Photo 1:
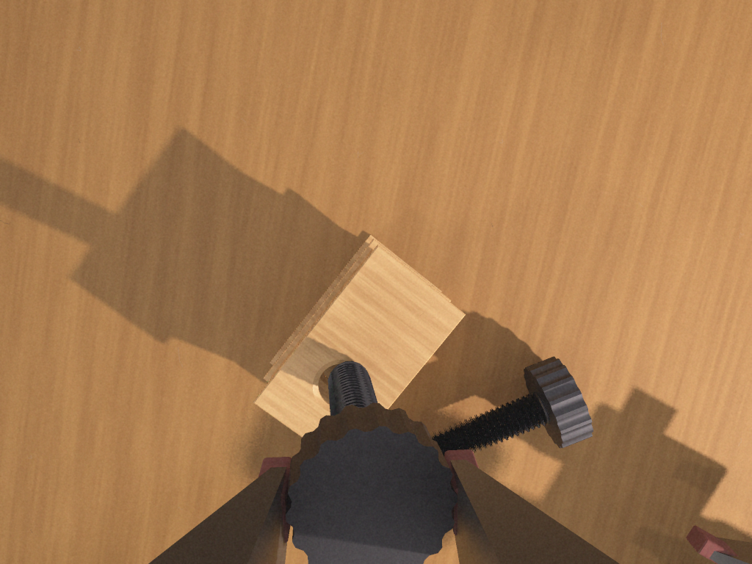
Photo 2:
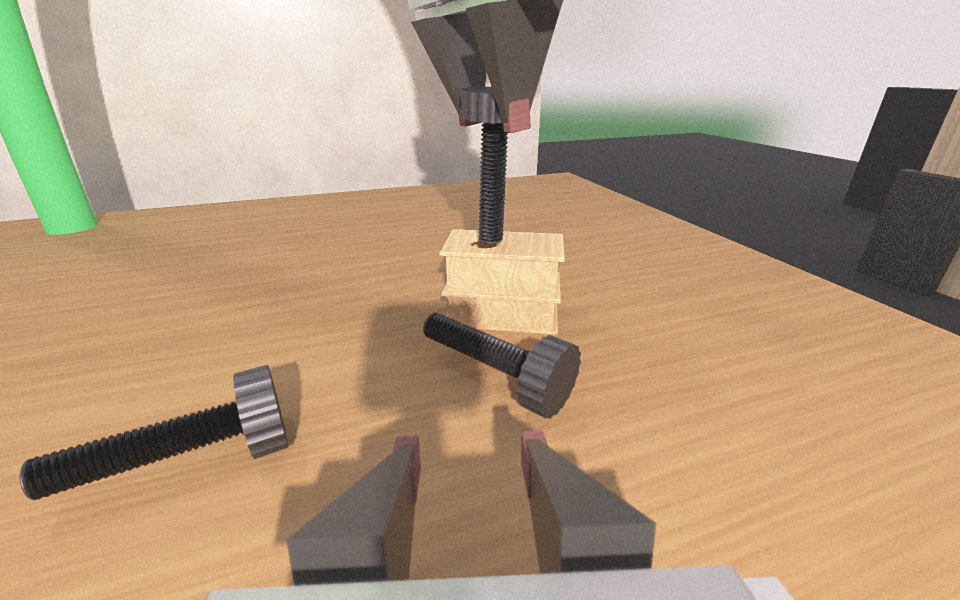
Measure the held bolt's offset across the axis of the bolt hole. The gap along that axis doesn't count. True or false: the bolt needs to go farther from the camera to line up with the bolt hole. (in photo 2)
True

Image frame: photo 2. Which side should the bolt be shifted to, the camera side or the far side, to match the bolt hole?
The far side, 1 mm.

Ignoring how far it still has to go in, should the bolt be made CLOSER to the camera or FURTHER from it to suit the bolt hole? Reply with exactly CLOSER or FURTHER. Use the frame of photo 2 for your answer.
FURTHER

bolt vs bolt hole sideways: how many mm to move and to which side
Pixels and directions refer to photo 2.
4 mm, left

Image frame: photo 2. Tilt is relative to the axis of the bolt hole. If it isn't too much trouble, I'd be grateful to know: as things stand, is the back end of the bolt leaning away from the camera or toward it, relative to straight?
Toward

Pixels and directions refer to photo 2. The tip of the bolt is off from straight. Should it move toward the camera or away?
toward

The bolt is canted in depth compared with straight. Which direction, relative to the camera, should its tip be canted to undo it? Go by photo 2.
Toward the camera
